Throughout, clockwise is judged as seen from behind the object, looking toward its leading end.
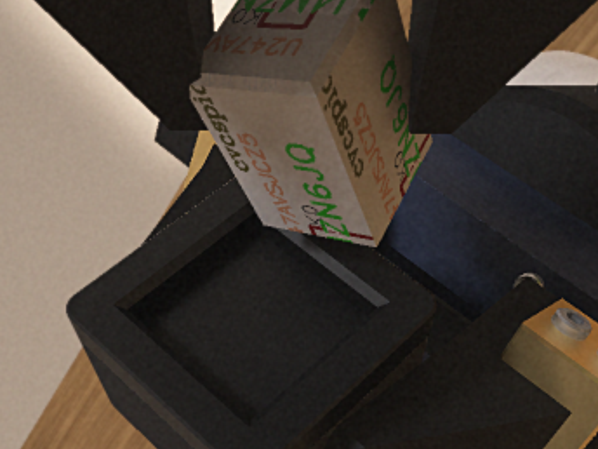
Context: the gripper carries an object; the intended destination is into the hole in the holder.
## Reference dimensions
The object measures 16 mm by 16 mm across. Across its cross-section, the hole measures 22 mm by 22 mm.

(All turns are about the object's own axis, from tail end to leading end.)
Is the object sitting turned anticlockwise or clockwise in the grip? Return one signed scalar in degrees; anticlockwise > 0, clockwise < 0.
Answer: -27.6
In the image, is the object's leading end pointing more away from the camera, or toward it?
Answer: away
